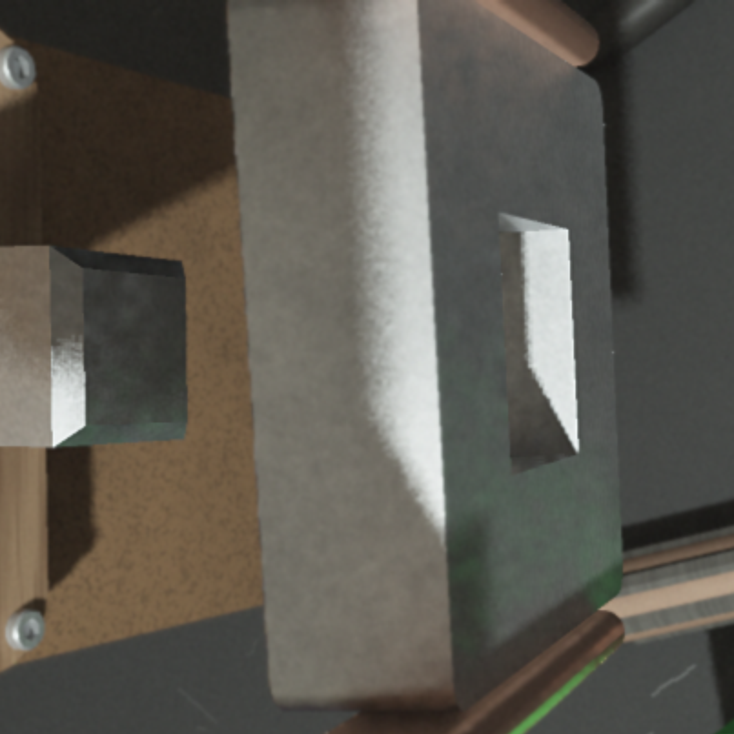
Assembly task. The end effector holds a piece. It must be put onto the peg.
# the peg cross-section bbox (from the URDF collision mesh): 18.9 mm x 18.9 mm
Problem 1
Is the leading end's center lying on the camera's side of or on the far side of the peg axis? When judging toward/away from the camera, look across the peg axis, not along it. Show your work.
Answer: Leading end at [388, 349], peg at [137, 348]
Gap along the axis ≈ 26.0 mm
Pushed straight on, it lands at [163, 348]
Its miss has a component of 25.3 px away from the camera
Scale that way ≈ 6.71 px/mm
Offset = 25.3 / 6.71 = 3.8 mm
=> far side
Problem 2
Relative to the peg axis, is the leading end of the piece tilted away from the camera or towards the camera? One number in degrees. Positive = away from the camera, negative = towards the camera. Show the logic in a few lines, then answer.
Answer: Leading end at [388, 349]
10 mm back along its center line: [487, 345]
If it were straight, that would be at [481, 349]
The difference has a component of 7.4 px away from the camera
At about 4.84 px/mm, that's 7.4 / 4.84 = 1.5 mm
Its rear end leans asin(1.5 / 10) = 9° that way, so its leading end points towards the camera
=> -9
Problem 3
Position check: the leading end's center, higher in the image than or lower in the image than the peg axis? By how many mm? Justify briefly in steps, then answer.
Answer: Leading end at [388, 349], peg at [137, 348]
Gap along the axis ≈ 26.0 mm
Pushed straight on, it lands at [163, 348]
Its miss has a component of 0.1 px down in the image
Scale that way ≈ 9.94 px/mm
Offset = 0.1 / 9.94 = 0.0 mm
=> 0.0 mm
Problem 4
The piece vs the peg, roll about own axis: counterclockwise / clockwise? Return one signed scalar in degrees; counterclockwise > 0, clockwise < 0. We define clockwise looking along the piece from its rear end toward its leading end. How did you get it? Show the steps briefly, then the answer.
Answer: Across its leading end, its midline runs from [371, 45] to [404, 643]
Matched to the peg, that would run from [375, 47] to [400, 645]
So it's rolled about 2° counterclockwise
=> +2
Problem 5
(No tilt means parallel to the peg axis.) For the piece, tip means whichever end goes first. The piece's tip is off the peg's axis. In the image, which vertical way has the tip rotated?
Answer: Down
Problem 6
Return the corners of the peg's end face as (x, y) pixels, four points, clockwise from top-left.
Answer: [82, 268], [185, 278], [187, 421], [85, 425]
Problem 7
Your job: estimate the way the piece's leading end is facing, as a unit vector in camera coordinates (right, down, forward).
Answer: [-0.99, 0.03, 0.14]
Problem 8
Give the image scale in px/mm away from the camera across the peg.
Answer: 6.9
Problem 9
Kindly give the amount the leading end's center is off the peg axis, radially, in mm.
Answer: 3.8
